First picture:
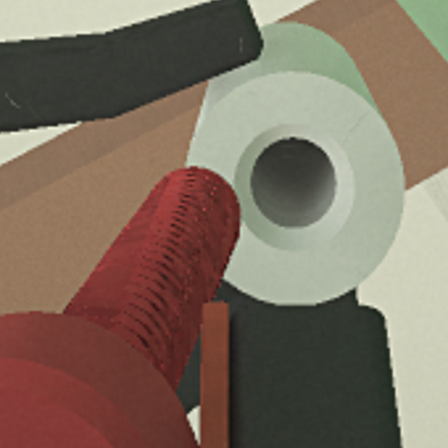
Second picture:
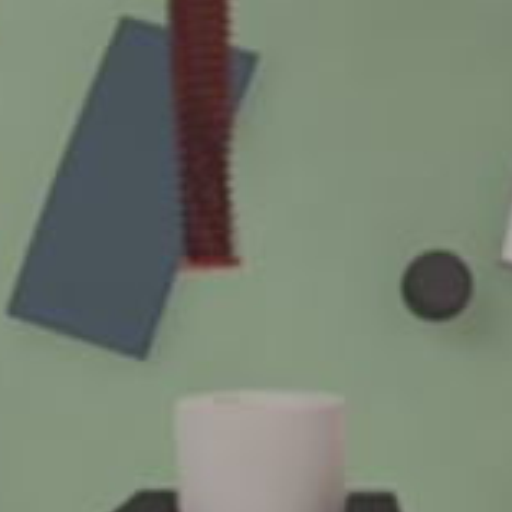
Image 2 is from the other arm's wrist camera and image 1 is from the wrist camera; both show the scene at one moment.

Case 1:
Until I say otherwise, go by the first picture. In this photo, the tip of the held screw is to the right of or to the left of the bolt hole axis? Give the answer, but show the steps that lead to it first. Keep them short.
Leading end at (195, 215), bolt hole at (294, 186)
Gap along the axis ≈ 20.5 mm
Pushed straight in, it lands at (205, 168)
Its miss has a component of 88.9 px left
Scale that way ≈ 8.41 px/mm
Offset = 88.9 / 8.41 = 10.6 mm
Answer: left
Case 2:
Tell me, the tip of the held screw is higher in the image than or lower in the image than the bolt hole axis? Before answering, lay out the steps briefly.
Leading end at (195, 215), bolt hole at (294, 186)
Gap along the axis ≈ 20.5 mm
Pushed straight in, it lands at (205, 168)
Its miss has a component of 17.5 px toward the top of the picture
Scale that way ≈ 8.89 px/mm
Offset = 17.5 / 8.89 = 2.0 mm
Answer: higher
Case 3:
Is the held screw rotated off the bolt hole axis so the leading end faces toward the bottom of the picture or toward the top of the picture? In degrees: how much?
0°
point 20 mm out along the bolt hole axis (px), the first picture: (298, 235)
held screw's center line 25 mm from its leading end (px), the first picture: (148, 298)
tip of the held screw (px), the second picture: (209, 267)
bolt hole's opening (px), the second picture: (259, 400)
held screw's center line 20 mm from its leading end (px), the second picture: (202, 130)
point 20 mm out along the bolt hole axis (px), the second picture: (258, 270)
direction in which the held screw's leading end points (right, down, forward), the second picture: [0.03, 0.96, 0.28]
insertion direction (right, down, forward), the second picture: [0.00, 0.98, 0.19]
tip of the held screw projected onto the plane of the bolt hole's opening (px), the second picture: (212, 408)
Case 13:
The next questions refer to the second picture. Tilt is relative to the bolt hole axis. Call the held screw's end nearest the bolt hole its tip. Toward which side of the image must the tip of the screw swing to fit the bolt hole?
Left
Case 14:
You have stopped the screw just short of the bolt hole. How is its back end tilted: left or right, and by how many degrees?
Left, 3°
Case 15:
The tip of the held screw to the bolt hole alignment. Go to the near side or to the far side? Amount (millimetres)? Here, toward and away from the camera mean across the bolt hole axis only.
8.0 mm to the far side
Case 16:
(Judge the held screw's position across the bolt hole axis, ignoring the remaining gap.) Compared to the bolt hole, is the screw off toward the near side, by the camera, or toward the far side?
Toward the near side, 8.0 mm.
